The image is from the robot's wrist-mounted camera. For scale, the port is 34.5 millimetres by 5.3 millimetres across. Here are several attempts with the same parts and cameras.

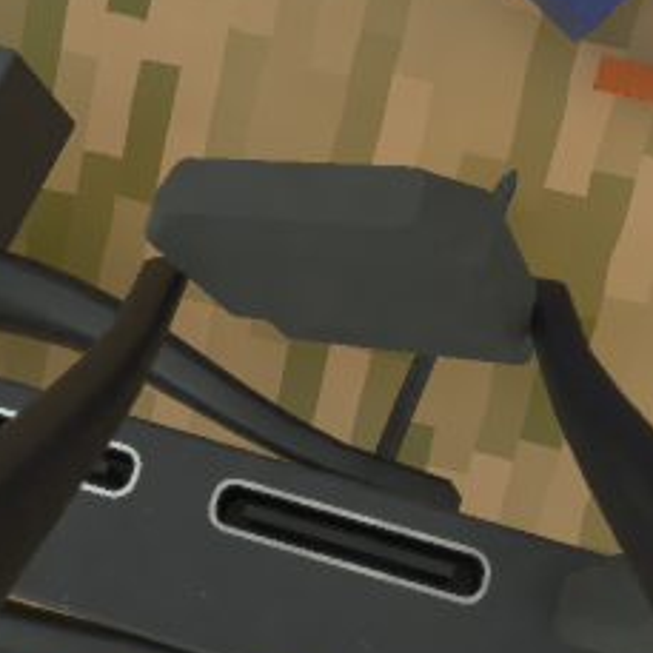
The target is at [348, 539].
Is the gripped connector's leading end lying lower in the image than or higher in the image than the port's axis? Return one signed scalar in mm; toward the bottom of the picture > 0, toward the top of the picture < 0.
-24.6
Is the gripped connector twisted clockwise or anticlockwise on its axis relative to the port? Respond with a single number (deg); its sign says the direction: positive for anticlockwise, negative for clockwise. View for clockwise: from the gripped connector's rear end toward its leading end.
3
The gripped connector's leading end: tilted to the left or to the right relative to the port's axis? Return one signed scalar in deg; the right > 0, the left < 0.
20
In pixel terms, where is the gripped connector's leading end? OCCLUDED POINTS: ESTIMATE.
[403, 334]
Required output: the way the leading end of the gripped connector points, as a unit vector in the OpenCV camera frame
[0.34, 0.42, 0.84]

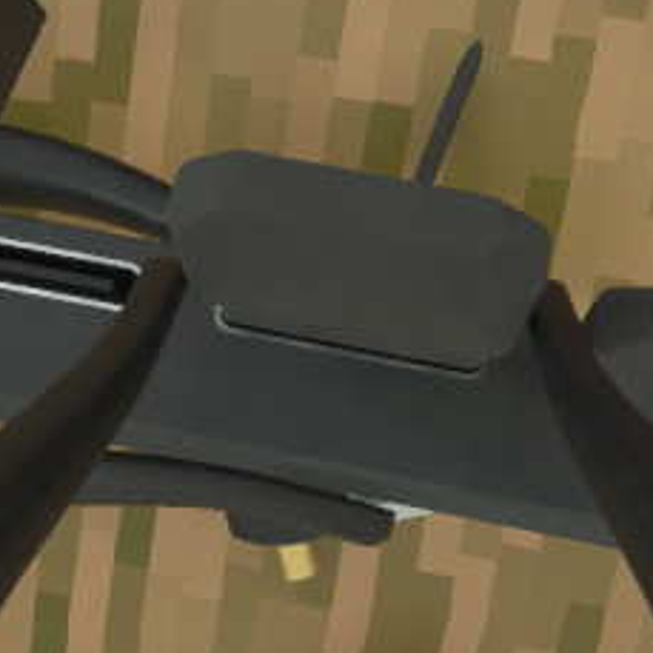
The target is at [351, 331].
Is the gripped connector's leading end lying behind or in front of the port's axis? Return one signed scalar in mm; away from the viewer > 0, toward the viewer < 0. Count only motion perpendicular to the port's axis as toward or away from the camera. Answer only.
0.0
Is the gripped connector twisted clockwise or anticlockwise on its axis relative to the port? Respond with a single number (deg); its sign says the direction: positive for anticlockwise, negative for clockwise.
0
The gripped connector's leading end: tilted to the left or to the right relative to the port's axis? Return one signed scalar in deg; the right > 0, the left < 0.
0
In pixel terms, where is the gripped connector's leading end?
[352, 328]
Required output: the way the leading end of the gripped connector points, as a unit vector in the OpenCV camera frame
[-0.01, 0.36, 0.93]

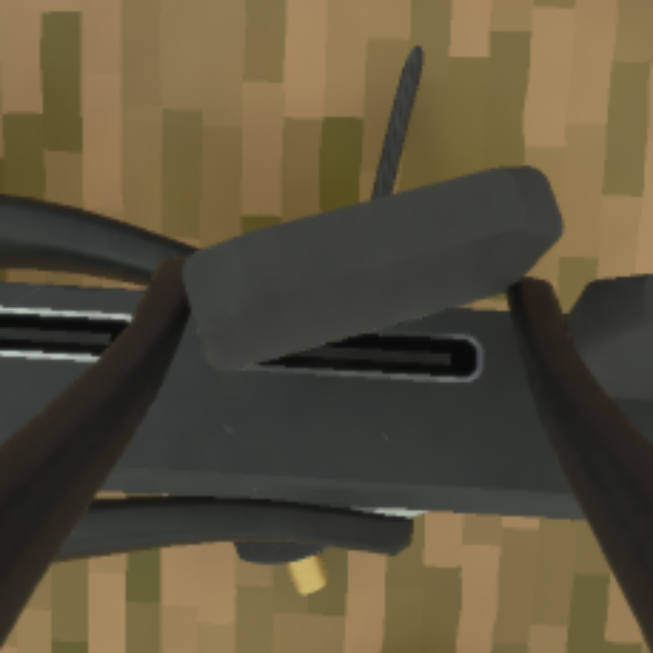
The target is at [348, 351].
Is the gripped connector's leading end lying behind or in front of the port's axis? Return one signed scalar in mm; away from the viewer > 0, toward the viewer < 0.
2.5
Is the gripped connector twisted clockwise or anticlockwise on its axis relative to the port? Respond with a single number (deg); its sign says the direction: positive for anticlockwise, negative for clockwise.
20
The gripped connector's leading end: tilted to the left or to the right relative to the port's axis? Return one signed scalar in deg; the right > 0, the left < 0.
-4
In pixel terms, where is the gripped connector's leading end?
[350, 318]
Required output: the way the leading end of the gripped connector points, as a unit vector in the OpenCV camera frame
[-0.07, 0.26, 0.96]

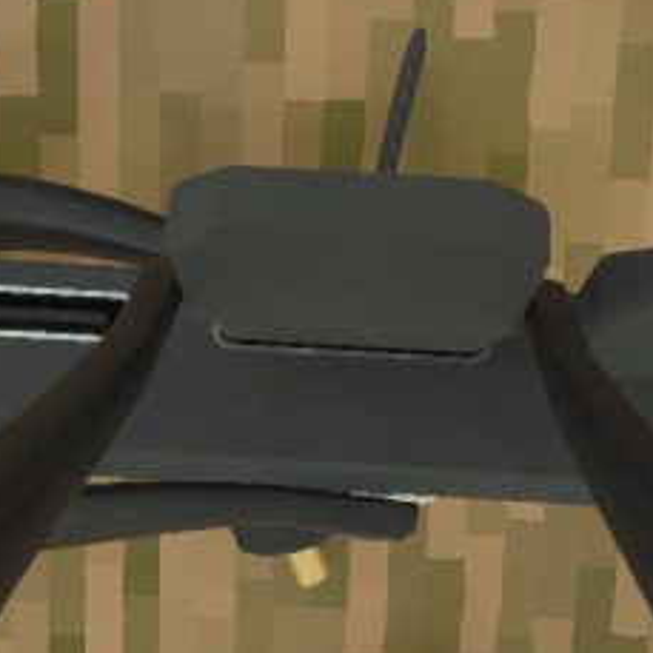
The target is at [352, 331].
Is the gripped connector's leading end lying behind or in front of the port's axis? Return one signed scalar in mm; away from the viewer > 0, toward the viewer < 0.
0.0
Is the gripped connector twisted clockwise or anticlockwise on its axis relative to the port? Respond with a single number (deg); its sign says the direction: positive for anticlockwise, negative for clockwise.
0
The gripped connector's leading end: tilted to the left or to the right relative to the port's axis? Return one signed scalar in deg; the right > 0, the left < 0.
0
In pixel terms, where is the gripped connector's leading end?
[352, 327]
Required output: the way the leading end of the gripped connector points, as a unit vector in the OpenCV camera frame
[-0.01, 0.36, 0.93]

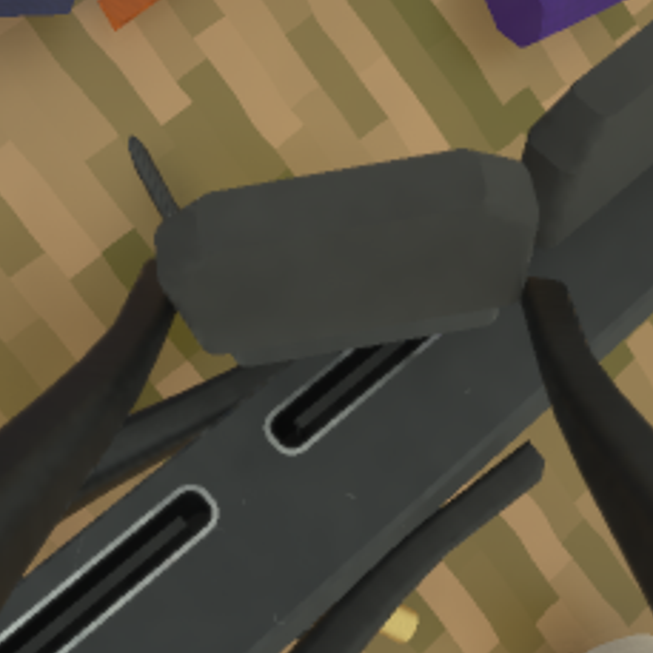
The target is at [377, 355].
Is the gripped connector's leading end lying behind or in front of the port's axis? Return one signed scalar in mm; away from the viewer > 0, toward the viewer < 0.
1.8
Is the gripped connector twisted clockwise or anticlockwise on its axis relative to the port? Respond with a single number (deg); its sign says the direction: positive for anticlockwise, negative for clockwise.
-33
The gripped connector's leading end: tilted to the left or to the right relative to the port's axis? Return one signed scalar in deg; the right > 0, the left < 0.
4
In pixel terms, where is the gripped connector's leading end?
[364, 329]
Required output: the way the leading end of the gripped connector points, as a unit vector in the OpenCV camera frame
[0.08, 0.37, 0.92]

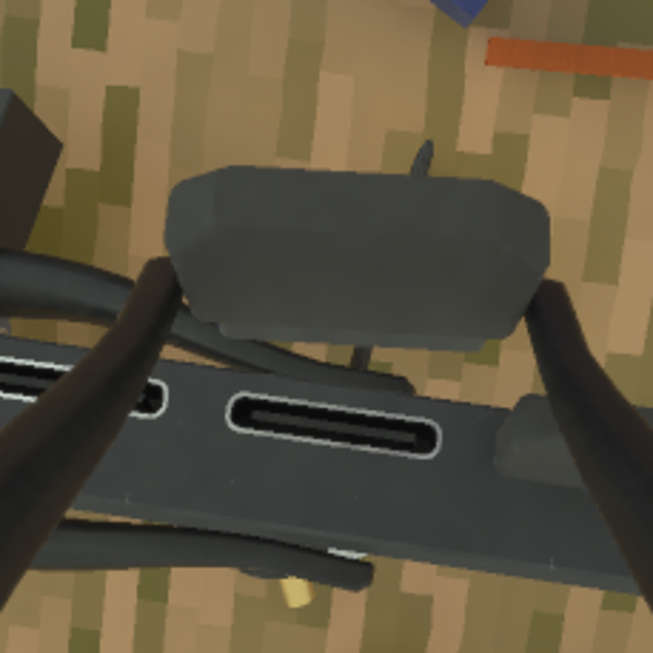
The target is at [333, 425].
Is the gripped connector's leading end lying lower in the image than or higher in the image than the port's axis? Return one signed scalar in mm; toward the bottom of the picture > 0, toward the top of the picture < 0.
-2.9
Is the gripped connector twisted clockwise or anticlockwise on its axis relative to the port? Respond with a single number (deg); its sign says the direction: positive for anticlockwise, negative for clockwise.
5
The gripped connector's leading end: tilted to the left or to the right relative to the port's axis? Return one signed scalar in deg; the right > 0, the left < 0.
0
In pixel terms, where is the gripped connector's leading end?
[352, 327]
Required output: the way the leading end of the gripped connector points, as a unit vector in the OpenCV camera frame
[-0.01, 0.36, 0.93]

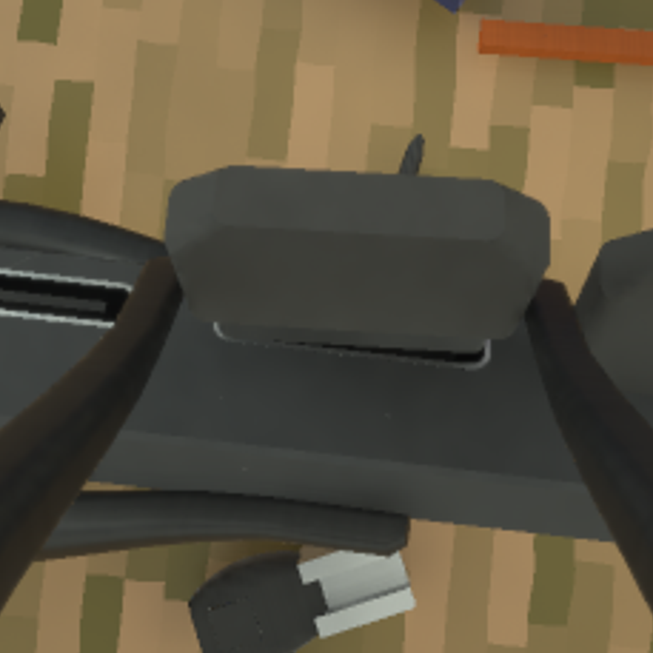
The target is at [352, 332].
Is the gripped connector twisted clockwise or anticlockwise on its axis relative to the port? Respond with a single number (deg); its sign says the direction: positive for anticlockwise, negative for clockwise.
3
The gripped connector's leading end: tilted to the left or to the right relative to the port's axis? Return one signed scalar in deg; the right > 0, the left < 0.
1
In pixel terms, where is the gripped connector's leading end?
[352, 327]
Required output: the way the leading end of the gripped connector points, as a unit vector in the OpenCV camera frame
[-0.01, 0.36, 0.93]
